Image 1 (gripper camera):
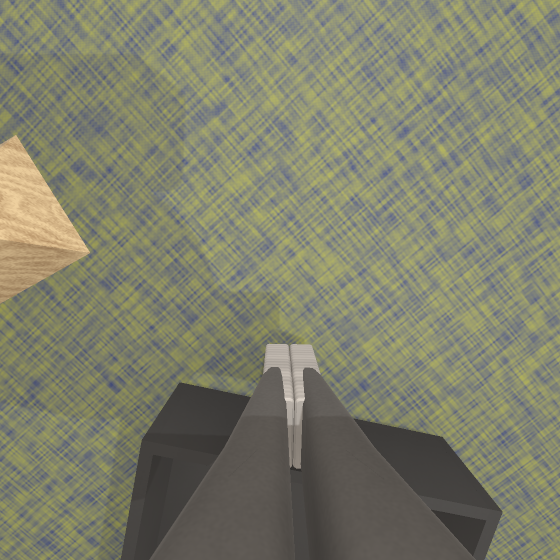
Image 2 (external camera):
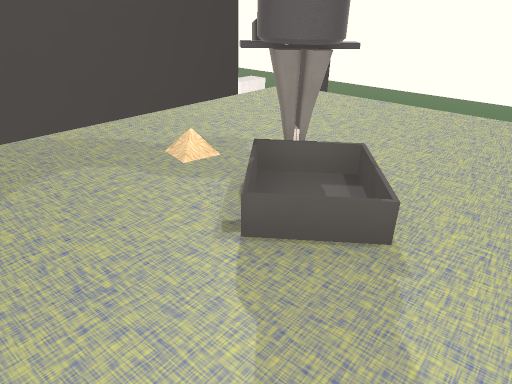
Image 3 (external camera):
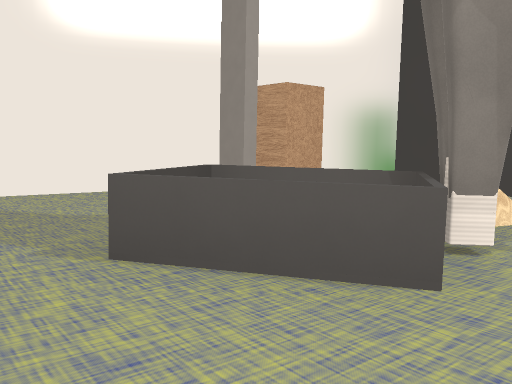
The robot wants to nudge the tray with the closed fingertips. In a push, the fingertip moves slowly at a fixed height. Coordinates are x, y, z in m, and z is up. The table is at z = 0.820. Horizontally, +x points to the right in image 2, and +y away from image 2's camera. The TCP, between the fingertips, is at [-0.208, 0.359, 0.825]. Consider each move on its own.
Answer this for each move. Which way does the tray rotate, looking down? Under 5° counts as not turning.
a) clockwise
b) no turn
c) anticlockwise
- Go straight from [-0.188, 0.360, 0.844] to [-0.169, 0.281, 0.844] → a
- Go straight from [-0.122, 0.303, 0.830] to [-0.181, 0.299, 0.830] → c
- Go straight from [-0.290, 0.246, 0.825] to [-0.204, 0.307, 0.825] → a
